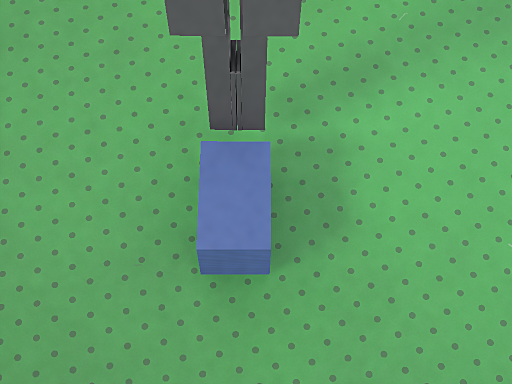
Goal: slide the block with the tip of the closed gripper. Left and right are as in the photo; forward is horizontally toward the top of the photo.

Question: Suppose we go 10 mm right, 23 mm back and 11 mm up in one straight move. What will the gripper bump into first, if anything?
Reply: The block
